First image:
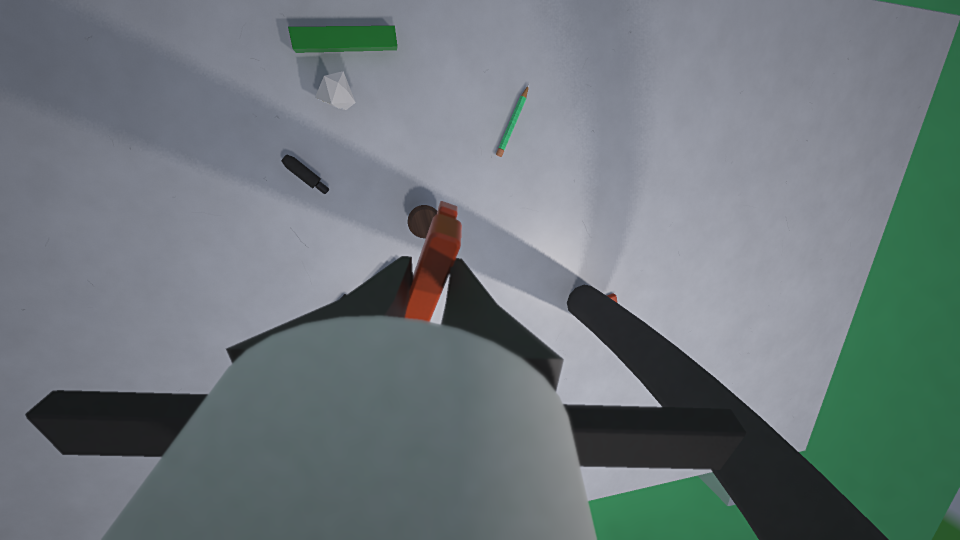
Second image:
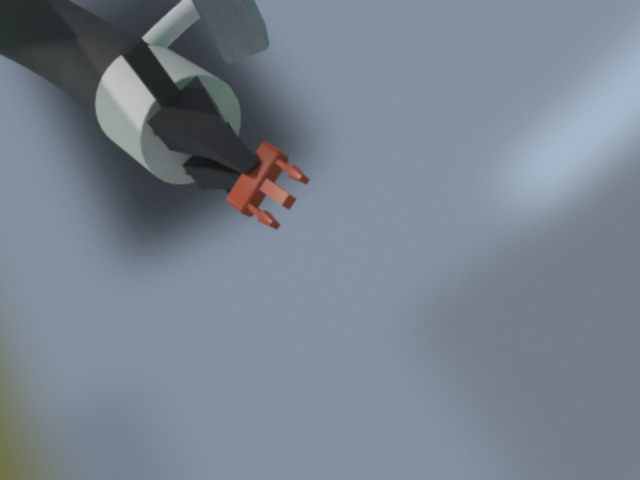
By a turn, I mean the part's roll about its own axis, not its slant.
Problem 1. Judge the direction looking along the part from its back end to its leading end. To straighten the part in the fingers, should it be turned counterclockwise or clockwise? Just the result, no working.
counterclockwise
